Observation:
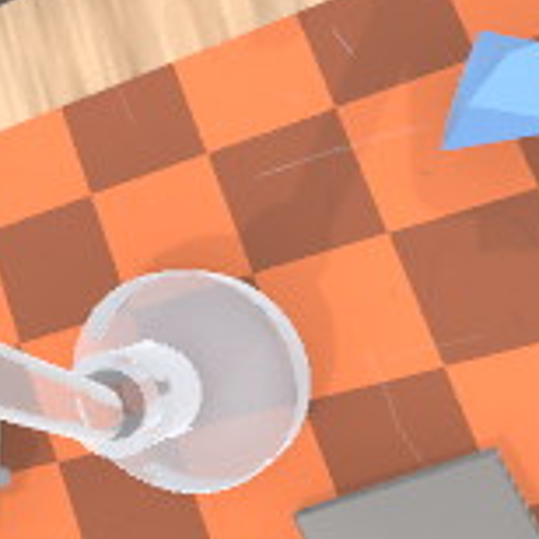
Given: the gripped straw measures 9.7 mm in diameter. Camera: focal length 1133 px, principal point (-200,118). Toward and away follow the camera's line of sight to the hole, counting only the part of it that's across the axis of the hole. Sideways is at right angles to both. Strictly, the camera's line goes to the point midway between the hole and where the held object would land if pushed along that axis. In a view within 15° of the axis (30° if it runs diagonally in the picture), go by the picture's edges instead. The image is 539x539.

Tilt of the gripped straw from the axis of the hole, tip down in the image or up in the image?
down

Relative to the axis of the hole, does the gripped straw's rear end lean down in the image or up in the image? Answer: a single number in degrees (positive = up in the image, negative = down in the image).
11

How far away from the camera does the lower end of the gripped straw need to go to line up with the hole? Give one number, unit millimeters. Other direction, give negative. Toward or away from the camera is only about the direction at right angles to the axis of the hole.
0.8

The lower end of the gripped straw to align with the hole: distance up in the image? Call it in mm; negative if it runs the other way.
0.4

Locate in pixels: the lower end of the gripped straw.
(94,413)

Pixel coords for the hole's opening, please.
(109,404)

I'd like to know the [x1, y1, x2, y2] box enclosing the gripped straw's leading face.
[66, 383, 123, 443]

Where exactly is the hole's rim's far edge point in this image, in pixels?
(78,415)

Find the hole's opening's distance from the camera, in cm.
21.3 cm

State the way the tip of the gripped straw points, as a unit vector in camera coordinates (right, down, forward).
[0.51, 0.31, 0.80]

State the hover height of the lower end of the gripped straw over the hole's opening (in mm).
12.1 mm

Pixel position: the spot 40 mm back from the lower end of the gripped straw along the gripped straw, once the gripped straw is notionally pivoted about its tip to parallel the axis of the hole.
(6,443)

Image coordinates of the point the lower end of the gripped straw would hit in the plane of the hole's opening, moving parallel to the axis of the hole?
(115,405)
